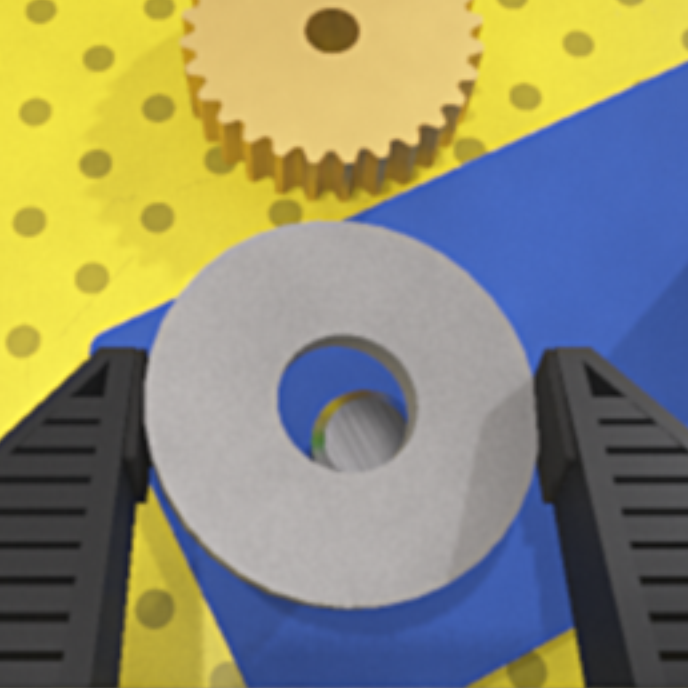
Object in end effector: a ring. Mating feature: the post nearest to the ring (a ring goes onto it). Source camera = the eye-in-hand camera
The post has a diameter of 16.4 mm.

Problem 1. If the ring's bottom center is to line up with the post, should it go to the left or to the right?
Right
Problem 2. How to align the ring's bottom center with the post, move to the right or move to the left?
Right
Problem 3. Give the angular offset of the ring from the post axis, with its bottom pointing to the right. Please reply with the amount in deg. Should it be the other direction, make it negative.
-9
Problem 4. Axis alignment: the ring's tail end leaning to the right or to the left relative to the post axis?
Right
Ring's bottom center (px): (340, 412)
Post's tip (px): (368, 439)
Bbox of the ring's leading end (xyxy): [145, 236, 523, 608]
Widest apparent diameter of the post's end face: 87 px
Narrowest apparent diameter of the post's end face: 82 px
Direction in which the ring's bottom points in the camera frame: [-0.15, 0.27, 0.95]
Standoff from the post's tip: 12.1 mm
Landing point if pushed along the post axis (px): (335, 436)
